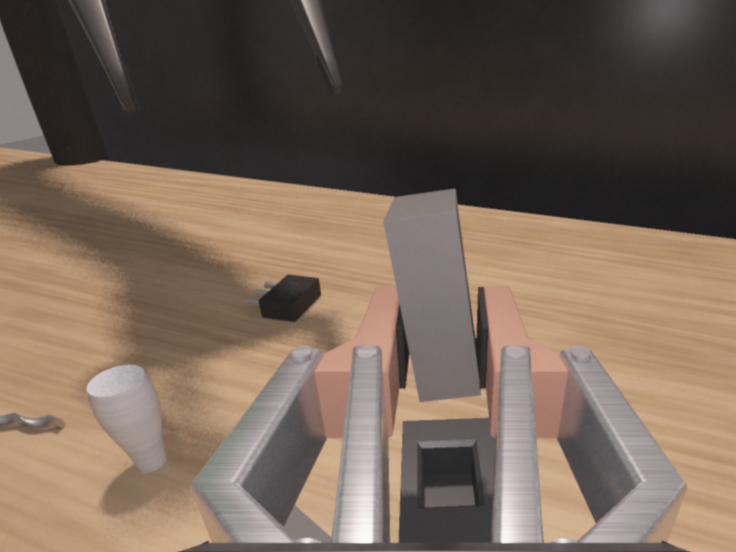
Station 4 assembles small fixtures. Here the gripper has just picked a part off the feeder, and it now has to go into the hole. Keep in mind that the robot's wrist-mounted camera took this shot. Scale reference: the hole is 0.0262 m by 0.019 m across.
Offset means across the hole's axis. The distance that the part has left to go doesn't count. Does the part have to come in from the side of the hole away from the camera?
Yes
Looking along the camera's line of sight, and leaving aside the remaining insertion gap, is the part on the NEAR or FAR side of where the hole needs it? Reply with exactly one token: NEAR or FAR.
FAR
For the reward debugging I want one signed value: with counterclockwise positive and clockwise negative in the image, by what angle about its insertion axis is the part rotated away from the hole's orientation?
-3°
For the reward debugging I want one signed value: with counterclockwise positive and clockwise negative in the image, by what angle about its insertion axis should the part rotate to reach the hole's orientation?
3°
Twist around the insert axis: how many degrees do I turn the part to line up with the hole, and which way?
3°, counterclockwise
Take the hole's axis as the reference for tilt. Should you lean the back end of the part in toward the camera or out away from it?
toward
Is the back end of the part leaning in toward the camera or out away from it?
away
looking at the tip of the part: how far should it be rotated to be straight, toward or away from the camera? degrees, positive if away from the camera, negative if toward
+6°
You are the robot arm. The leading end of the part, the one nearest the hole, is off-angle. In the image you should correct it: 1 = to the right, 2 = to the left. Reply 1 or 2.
2
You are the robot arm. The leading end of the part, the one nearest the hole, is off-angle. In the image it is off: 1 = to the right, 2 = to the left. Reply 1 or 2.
1
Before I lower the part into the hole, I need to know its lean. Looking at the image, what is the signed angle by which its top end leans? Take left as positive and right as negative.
8°
